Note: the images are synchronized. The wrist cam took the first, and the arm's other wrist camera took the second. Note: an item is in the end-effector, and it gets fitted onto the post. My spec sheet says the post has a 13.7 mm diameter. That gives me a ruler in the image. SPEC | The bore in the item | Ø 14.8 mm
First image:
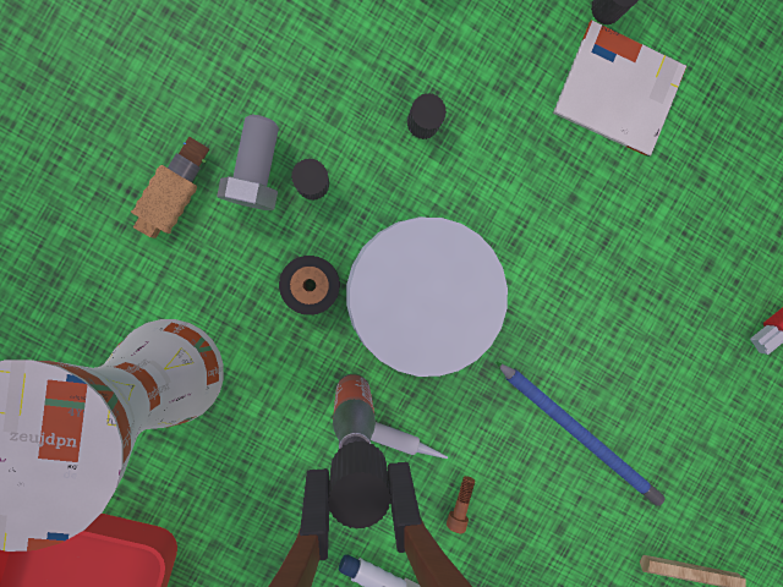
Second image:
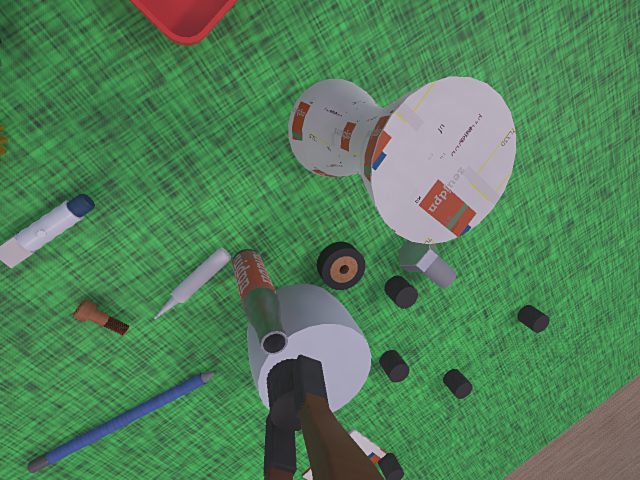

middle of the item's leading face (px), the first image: (358, 466)
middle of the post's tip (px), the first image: (355, 449)
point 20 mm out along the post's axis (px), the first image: (356, 470)
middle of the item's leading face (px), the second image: (289, 378)
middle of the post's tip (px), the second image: (274, 343)
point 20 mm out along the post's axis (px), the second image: (283, 370)
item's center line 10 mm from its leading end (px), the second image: (292, 393)
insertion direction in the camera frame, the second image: [-0.31, -0.37, 0.88]
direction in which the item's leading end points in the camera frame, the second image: [-0.20, -0.31, 0.93]
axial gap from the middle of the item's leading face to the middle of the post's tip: 22.8 mm
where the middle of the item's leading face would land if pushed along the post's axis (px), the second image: (278, 346)
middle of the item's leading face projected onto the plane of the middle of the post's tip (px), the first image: (357, 443)
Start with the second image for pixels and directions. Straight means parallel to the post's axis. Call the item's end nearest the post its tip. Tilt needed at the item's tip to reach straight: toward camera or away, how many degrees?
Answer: Toward, 5°
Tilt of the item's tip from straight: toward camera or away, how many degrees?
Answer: Away, 5°
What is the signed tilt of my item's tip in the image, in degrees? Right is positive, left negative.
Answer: 5°
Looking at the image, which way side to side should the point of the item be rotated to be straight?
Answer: Left
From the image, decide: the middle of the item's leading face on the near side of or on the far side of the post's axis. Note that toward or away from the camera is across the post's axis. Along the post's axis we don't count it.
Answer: far side
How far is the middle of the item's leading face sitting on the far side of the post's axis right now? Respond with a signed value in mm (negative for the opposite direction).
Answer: 2.5
